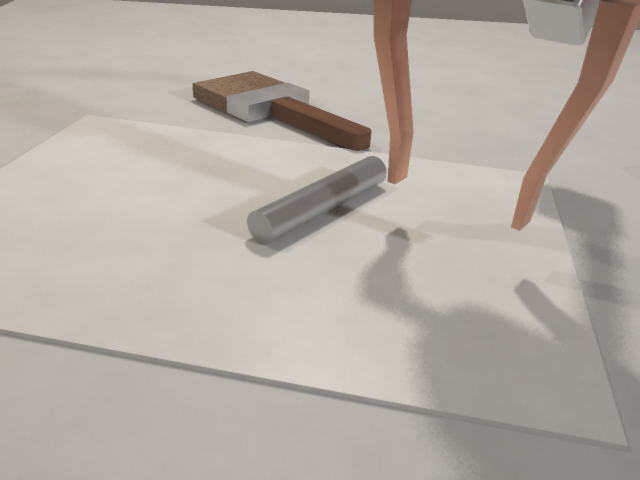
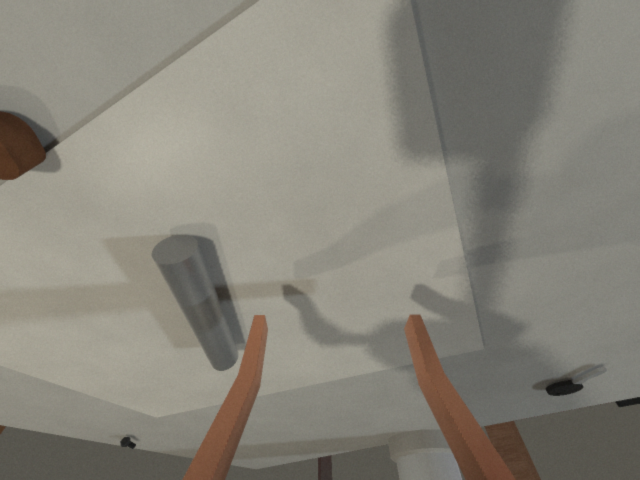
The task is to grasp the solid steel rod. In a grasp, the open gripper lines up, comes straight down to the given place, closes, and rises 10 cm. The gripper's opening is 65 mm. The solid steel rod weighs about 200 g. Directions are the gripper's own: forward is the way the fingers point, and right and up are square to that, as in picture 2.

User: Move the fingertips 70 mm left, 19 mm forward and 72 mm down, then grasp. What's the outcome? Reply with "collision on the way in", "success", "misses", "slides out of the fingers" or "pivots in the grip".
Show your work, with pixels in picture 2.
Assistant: Open fingertips: (179, 354) and (274, 353)
Their height above the table: 6 mm
Way in: clear.
The fingers overlap it by 12 mm from their tips.
Width at the pads: 17 mm
Once gripped, the pads press on it head-on.
Weight: about 200 g
Center of mass: (205, 314), 50 mm horizontally from the middle of where it's gripped
The pads can hold that.
Answer: success

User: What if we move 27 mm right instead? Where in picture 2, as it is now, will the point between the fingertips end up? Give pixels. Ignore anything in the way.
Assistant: (394, 321)

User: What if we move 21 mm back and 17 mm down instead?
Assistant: (337, 383)

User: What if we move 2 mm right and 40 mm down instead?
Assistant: (336, 360)
